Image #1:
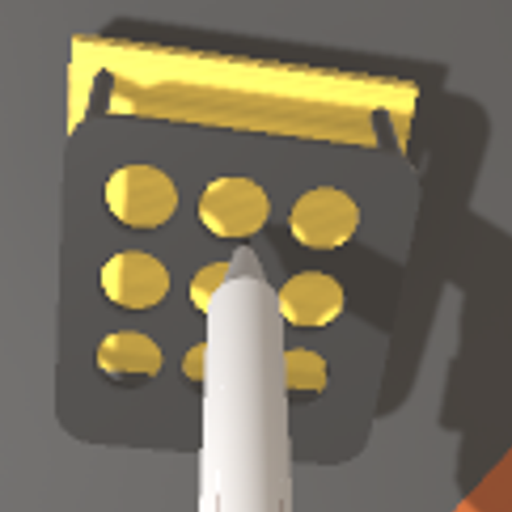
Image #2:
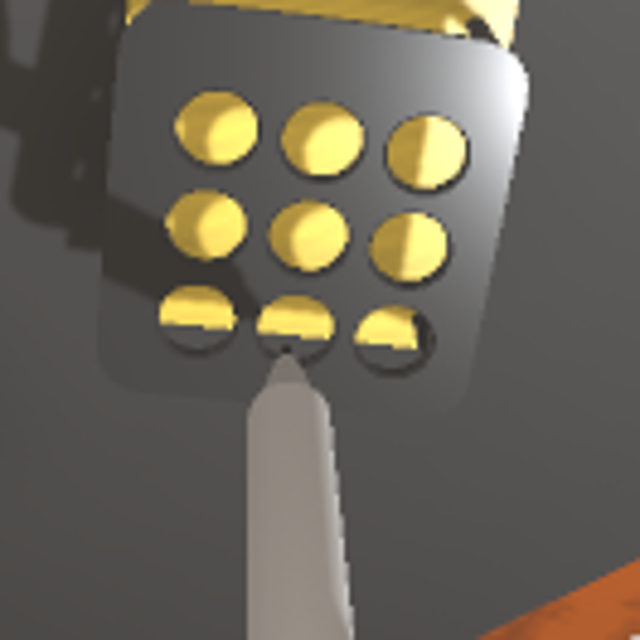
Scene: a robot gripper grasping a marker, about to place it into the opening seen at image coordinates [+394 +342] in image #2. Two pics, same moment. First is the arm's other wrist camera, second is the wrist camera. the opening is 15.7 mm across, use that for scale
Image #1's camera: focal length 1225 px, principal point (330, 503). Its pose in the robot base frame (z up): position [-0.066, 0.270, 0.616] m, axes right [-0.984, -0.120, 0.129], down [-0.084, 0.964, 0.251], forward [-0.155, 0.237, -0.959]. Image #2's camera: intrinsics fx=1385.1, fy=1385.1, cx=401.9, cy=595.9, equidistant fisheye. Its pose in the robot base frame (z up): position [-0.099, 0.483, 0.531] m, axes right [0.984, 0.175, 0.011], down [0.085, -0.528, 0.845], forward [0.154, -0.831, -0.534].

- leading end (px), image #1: (244, 238)
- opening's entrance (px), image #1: (141, 200)
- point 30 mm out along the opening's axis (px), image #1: (134, 259)
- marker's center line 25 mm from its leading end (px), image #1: (244, 294)
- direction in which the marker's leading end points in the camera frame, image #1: [-0.06, -0.62, 0.78]
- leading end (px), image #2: (285, 347)
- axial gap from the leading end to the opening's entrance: 11 mm
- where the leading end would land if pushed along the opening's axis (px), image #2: (285, 325)
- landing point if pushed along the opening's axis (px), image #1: (243, 218)
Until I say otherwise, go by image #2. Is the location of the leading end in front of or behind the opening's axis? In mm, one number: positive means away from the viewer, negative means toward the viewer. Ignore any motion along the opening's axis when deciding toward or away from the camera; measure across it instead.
-6
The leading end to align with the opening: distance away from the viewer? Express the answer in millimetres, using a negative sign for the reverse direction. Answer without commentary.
6
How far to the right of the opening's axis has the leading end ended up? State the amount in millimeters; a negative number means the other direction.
-22
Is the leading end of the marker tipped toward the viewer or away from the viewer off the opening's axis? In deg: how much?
2° away
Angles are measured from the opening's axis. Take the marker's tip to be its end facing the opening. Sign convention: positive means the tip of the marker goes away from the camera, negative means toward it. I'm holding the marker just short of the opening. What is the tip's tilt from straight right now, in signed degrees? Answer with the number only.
2
